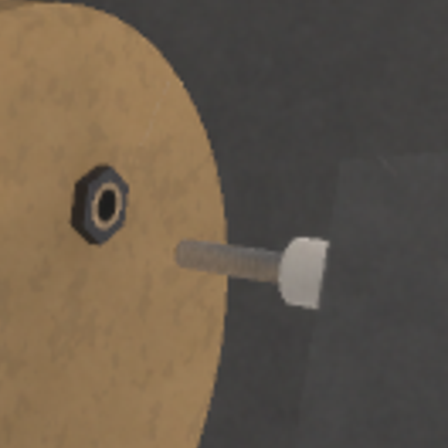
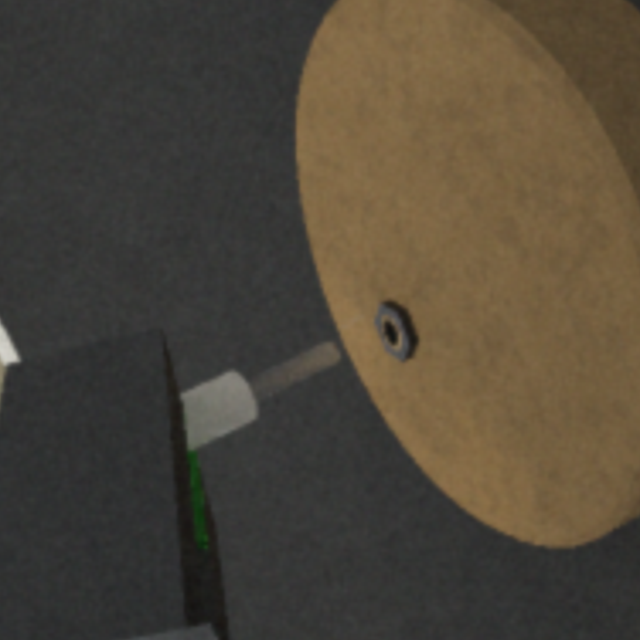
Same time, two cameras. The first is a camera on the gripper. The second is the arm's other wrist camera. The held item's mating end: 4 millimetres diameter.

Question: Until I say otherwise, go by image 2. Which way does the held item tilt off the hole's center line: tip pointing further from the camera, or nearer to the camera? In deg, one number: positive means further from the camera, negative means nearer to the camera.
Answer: 1
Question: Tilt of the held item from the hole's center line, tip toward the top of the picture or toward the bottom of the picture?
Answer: up
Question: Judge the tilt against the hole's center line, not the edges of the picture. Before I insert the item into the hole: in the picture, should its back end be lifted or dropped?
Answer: Lifted
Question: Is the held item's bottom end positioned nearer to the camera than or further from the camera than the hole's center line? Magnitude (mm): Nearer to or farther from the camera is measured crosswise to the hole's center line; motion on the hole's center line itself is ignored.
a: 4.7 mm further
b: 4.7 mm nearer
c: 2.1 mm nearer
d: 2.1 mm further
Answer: b
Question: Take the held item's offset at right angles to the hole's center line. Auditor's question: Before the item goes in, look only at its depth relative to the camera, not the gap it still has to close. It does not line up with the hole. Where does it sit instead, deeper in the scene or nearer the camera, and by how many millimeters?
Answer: Nearer the camera, 4.7 mm
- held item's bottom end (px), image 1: (180, 252)
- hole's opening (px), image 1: (106, 205)
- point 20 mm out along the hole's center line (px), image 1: (234, 225)
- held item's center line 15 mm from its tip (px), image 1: (276, 267)
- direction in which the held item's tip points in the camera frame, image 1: [-0.91, -0.10, 0.41]
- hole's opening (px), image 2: (391, 332)
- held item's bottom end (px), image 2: (334, 350)
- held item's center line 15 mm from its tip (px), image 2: (258, 387)
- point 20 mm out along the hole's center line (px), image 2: (292, 372)
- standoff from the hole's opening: 13.4 mm
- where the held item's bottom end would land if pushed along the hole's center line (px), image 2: (401, 324)
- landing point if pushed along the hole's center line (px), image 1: (95, 238)
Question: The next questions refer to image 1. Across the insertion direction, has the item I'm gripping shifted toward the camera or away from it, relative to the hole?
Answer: It has shifted toward the camera.
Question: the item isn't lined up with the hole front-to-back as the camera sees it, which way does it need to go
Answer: back, away from the camera
